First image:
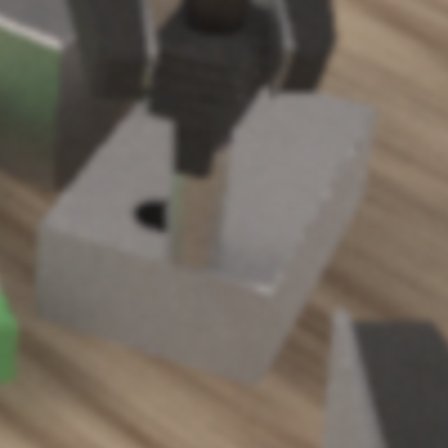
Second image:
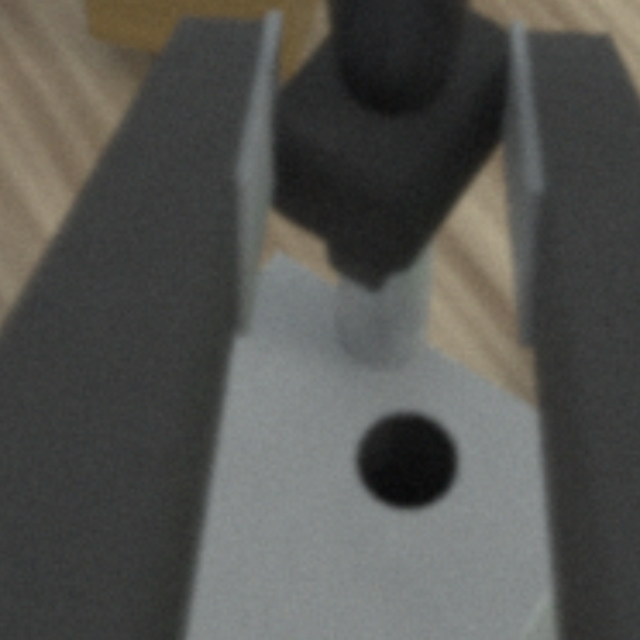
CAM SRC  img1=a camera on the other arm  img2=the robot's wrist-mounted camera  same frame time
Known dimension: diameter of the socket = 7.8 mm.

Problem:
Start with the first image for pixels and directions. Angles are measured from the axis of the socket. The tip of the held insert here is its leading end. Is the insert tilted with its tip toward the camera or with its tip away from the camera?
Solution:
It's tilted 2° with its tip toward the camera.
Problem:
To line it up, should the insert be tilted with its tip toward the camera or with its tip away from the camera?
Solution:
Tilt it 2° with its tip away from the camera.
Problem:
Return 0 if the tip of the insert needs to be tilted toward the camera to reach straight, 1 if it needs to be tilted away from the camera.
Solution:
1
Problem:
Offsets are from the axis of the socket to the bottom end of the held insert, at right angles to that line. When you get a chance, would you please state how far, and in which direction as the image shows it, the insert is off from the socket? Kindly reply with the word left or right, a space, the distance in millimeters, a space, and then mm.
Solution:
right 5 mm
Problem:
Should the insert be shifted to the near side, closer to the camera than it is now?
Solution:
No
